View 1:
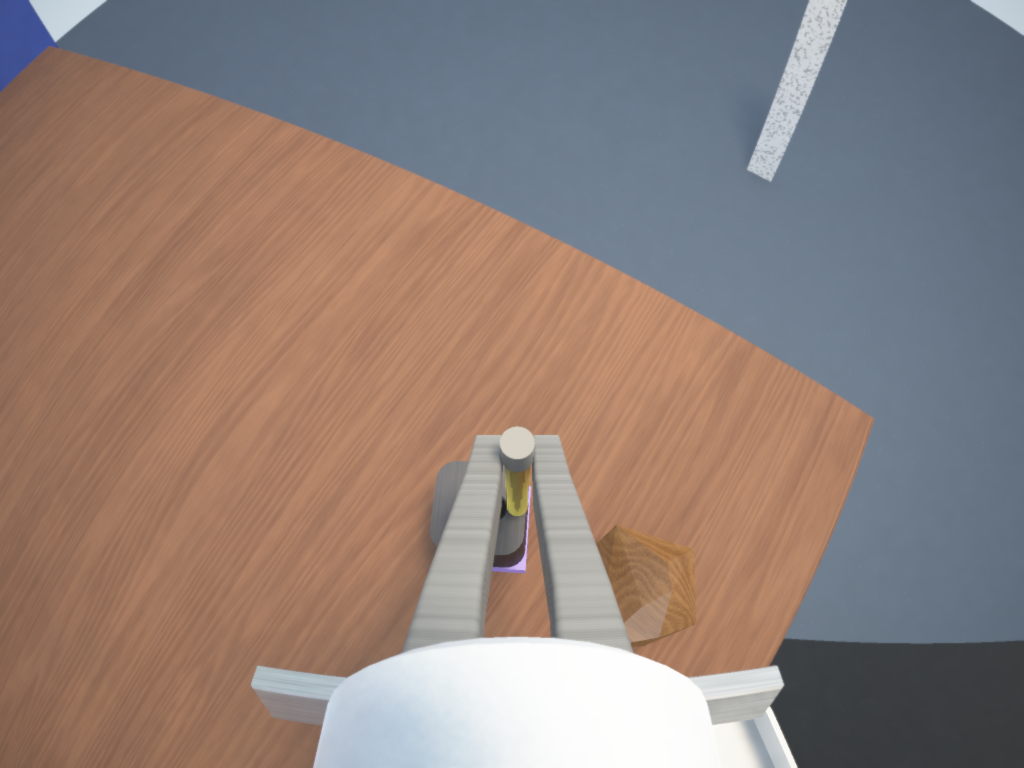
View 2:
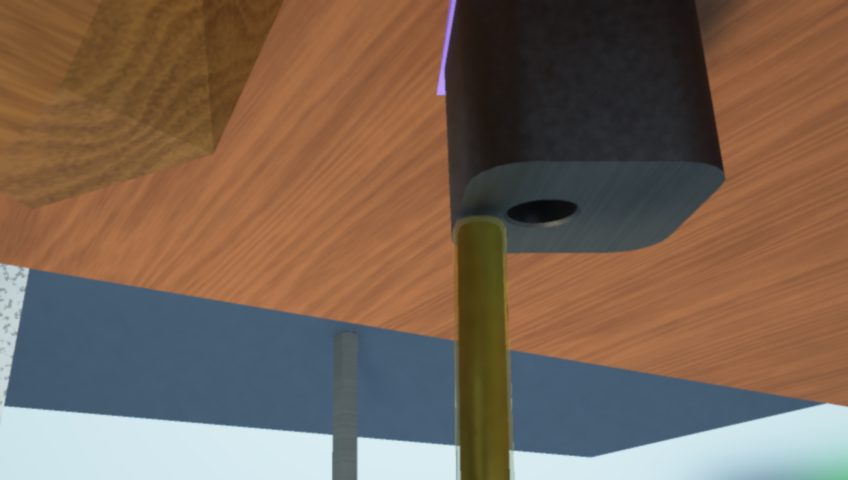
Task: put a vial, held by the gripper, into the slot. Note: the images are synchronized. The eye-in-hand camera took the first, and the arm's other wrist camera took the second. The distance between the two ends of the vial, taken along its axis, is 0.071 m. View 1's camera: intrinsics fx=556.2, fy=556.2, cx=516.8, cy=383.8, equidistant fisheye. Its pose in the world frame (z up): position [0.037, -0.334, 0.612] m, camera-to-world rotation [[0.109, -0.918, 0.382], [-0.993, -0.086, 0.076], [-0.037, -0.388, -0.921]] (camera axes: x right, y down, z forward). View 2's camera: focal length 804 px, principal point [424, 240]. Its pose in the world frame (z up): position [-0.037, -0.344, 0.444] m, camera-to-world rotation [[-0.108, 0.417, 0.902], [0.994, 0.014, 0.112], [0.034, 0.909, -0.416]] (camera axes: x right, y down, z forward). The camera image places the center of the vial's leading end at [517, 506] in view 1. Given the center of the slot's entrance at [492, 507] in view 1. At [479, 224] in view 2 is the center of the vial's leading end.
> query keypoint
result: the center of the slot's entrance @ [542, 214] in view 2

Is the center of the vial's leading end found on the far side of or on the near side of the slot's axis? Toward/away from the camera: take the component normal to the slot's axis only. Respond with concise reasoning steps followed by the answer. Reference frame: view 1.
View 1: leading end at [517, 506], slot at [492, 507]
View 2: leading end at [479, 224], slot at [542, 214]
Let g be the gap along the axis, d the offset away from view 1's camera, and s the offset to the right in view 1
s ≈ 9.9 mm
In view 1 it looks -2.5 mm out along the axis: 0.27 g + 0.96 d - 0.08 s = -2.5
In view 2 it looks 0.7 mm out along the axis: 0.93 g + 0.36 d + 0.01 s = 0.7
Solving: g = 1.5 mm, d = -2.2 mm
=> Near side
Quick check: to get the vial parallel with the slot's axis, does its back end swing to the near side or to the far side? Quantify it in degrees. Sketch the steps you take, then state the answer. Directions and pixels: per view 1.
Leading end at [517, 506]
50 mm back along its center line: [517, 466]
If it were straight, that would be at [512, 466]
The difference has a component of 1.1 px to the near side
At about 2.92 px/mm, that's 1.1 / 2.92 = 0.4 mm
Its back end leans asin(0.4 / 50) = 0° that way
=> 0°
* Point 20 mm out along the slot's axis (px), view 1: [488, 493]
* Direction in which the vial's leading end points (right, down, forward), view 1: [0.00, 0.46, 0.89]
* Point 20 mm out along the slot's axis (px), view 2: [552, 336]
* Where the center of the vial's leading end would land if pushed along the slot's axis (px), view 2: [479, 215]
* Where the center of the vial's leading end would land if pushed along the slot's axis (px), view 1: [517, 507]
